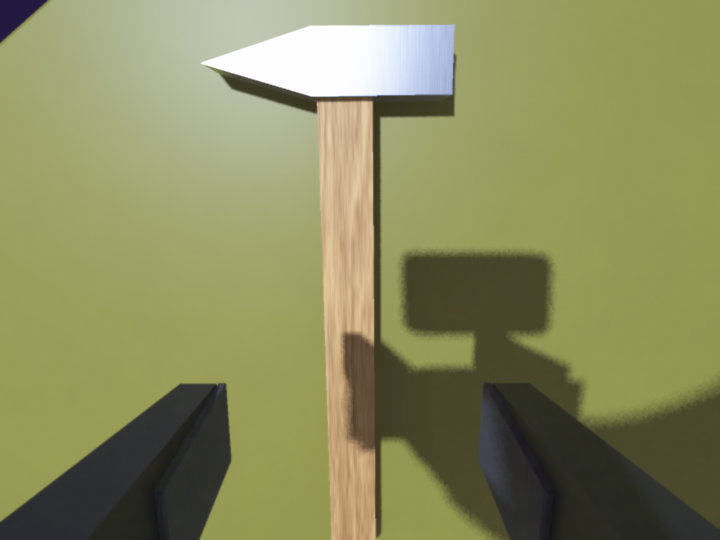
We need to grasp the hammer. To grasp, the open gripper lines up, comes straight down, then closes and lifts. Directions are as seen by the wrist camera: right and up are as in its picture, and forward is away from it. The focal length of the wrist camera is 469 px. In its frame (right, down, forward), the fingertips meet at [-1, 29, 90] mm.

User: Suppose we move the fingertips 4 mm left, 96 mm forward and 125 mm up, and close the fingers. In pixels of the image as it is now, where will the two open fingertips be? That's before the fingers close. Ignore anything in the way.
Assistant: [286, 27] and [407, 28]

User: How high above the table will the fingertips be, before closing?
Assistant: 12 mm

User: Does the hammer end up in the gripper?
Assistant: No.
